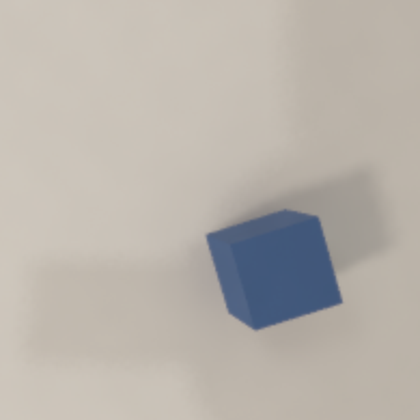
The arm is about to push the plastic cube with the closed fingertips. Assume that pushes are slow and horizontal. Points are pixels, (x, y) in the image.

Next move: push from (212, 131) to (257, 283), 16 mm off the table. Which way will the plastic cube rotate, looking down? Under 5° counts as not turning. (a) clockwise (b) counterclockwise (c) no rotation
b
